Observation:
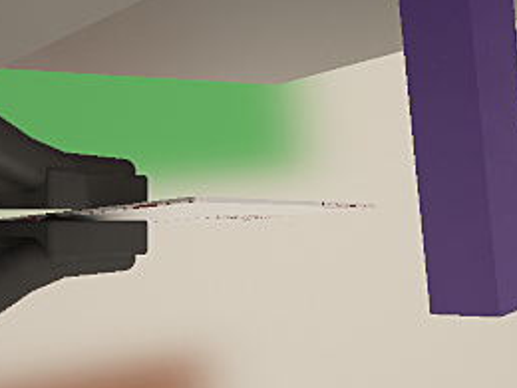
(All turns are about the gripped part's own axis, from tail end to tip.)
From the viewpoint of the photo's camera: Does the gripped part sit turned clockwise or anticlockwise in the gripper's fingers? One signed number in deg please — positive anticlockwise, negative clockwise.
5

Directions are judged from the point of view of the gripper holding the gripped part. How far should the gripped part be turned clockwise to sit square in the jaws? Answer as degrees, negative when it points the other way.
5

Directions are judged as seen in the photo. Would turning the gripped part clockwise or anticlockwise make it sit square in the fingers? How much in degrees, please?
5° clockwise

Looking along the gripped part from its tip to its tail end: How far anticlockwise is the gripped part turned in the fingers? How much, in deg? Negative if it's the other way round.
-5
